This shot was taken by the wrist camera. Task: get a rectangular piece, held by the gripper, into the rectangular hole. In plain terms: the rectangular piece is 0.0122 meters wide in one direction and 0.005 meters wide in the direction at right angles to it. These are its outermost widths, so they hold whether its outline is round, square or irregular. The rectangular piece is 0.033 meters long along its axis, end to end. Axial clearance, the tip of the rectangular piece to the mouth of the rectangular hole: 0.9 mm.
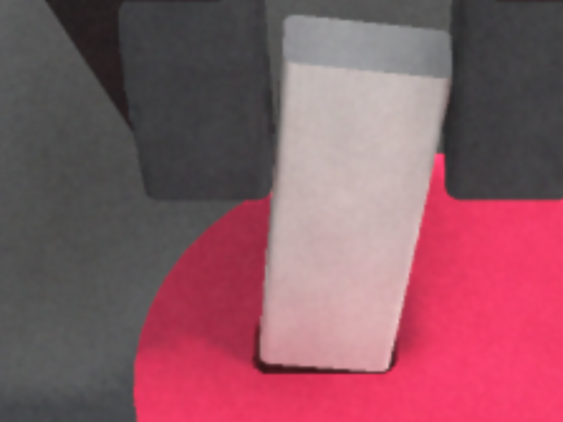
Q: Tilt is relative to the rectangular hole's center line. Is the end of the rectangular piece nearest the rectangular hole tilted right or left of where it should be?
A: left

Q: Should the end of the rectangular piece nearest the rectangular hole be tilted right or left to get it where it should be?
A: right

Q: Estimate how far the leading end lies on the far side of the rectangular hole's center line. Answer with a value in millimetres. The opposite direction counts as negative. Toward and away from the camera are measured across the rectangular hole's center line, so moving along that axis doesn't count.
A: -1

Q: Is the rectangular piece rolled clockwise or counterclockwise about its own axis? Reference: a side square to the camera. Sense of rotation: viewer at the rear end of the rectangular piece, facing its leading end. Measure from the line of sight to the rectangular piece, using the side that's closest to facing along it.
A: Counterclockwise
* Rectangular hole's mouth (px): [324, 345]
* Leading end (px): [325, 346]
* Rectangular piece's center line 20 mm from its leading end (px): [348, 185]
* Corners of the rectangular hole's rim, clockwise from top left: [254, 319], [395, 319], [395, 372], [252, 372]
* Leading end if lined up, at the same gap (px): [324, 339]
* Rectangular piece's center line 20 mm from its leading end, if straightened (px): [318, 184]
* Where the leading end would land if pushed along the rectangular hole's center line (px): [325, 352]
